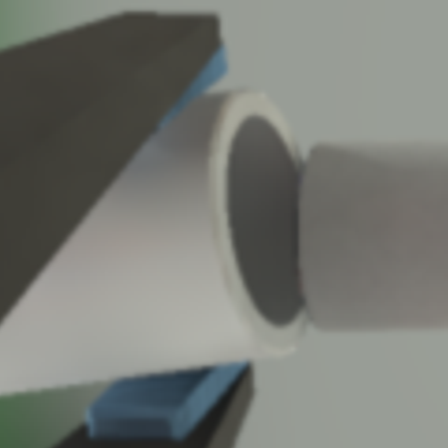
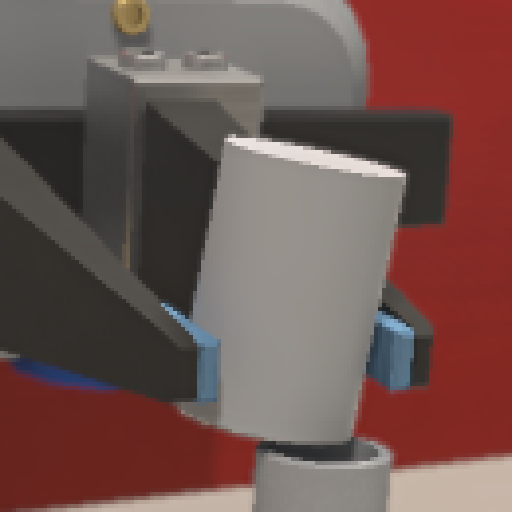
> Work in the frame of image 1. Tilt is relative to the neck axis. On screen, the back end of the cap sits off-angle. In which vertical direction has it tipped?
Down

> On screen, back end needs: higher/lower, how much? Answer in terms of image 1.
Higher, 6.6°

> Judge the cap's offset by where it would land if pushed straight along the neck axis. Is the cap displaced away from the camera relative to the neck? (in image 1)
No

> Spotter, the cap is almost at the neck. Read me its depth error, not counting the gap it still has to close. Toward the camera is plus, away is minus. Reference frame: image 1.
+7.2 mm

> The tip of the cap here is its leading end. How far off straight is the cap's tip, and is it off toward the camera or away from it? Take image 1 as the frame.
4.4°, toward the camera

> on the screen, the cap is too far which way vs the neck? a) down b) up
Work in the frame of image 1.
b

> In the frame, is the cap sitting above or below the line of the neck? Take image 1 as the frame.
Above

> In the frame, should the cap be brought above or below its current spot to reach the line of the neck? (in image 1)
Below
